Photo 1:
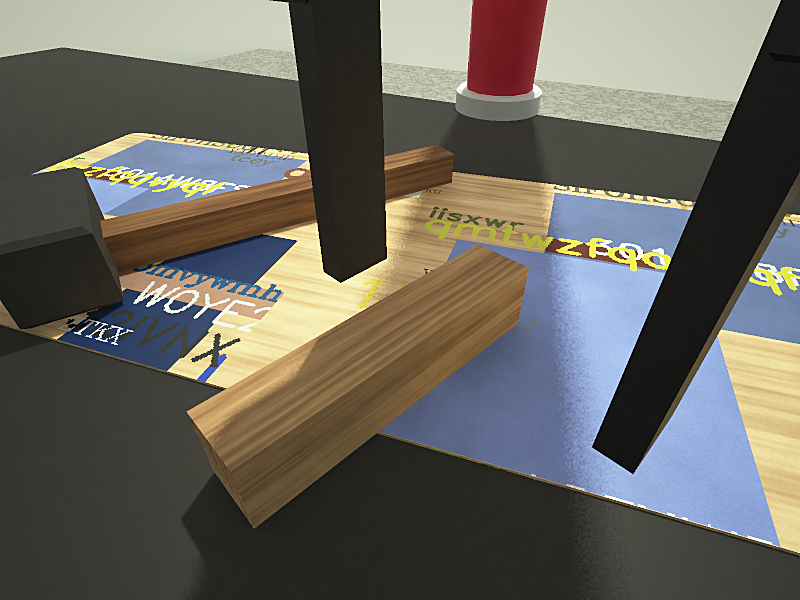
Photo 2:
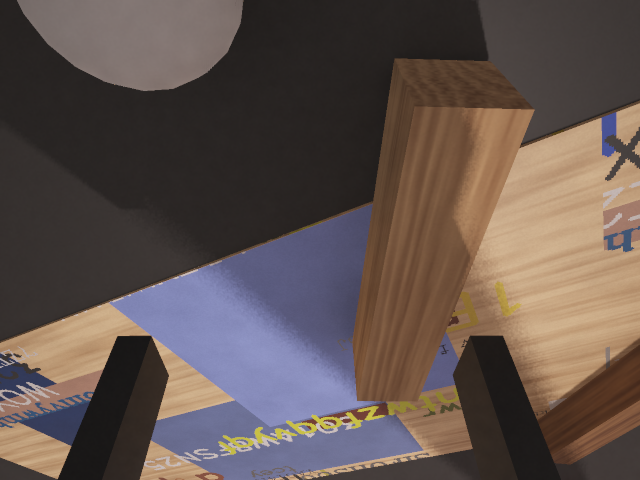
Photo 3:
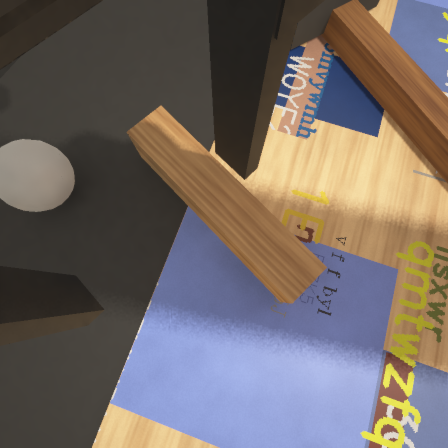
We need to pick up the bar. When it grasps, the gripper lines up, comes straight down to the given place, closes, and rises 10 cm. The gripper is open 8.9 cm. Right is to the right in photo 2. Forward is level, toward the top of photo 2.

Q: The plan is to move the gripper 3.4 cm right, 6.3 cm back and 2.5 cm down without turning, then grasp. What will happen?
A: It's held firmly, and lifts cleanly.

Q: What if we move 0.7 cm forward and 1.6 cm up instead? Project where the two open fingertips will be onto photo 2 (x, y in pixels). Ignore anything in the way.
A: (137, 395) and (482, 394)

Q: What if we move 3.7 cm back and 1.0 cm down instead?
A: (194, 385) and (431, 384)

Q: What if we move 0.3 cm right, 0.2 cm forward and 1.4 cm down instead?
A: (180, 314) and (459, 314)

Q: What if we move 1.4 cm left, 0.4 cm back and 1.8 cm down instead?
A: (137, 315) and (402, 315)

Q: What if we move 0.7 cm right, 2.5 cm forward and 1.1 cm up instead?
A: (148, 339) and (525, 339)

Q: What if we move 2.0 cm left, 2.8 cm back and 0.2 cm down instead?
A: (126, 395) and (384, 394)

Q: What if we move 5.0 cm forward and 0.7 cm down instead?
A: (111, 206) and (502, 208)
